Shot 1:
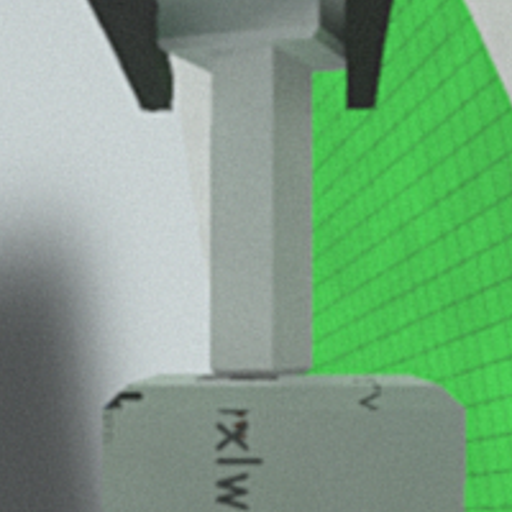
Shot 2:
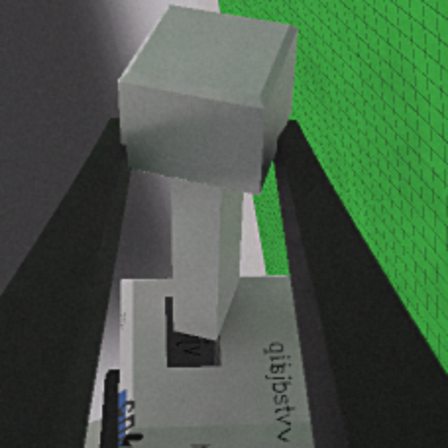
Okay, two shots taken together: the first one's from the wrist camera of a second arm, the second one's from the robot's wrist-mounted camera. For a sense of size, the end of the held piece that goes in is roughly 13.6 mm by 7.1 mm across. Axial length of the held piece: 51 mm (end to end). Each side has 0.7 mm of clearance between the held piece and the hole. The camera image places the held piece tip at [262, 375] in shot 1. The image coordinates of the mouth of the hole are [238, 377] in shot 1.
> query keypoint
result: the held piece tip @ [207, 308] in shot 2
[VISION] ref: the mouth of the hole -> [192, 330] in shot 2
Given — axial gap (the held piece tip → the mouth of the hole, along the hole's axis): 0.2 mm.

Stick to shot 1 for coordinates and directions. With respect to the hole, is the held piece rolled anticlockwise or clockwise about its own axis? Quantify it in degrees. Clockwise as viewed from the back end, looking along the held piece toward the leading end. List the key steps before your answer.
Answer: Across its leading end, its midline runs from [239, 374] to [286, 375]
Matched to the hole, that would run from [237, 375] to [288, 375]
So it's rolled about 19° clockwise
Final answer: clockwise, 19 deg

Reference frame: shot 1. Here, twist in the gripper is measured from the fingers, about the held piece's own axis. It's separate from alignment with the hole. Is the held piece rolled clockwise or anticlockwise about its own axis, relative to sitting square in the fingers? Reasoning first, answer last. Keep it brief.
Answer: Across its leading end, its midline runs from [239, 374] to [286, 375]
Square in the fingers, that would run from [237, 374] to [288, 375]
So it's rolled about 16° clockwise
Final answer: clockwise

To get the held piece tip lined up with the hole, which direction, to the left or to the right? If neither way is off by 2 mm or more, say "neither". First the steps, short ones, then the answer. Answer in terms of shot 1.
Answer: Leading end at [262, 375], hole at [238, 377]
Gap along the axis ≈ 0.2 mm
Pushed straight in, it lands at [262, 376]
Its miss has a component of 24.6 px to the right
Scale that way ≈ 9.19 px/mm
Offset = 24.6 / 9.19 = 2.7 mm
Final answer: left

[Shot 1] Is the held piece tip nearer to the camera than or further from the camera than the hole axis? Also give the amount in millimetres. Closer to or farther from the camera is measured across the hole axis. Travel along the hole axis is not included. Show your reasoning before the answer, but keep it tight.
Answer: Shot 1: leading end at [262, 375], hole at [238, 377]
Shot 2: leading end at [207, 308], hole at [192, 330]
Let g be the gap along the axis, d the offset away from shot 1's camera, and s the offset to the right in shot 1
s ≈ 2.7 mm
In shot 1 it looks 0.3 mm out along the axis: 1.0 g + 0.04 d = 0.3
In shot 2 it looks 3.7 mm out along the axis: 0.63 g + 0.77 d + 0.05 s = 3.7
Solving: g = 0.1 mm, d = 4.5 mm
Final answer: further, 4.5 mm

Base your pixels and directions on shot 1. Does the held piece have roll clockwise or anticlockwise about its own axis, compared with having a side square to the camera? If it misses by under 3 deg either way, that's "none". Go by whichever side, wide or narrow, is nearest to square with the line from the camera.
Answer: clockwise
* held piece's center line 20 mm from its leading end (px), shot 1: [263, 194]
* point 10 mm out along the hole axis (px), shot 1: [238, 284]
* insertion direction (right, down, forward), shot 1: [0.00, 1.00, 0.05]
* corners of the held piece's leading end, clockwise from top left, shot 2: [201, 278], [233, 286], [213, 339], [179, 331]
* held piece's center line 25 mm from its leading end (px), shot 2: [209, 197]
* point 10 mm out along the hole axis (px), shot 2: [192, 289]
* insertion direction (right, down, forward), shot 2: [-0.01, 0.85, 0.53]
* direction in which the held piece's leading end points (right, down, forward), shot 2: [-0.01, 0.85, 0.53]
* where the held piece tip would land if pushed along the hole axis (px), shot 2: [207, 308]

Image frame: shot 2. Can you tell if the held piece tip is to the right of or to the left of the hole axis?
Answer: right

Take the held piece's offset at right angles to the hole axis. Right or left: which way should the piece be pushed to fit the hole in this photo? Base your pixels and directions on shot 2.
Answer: It should be pushed to the left.
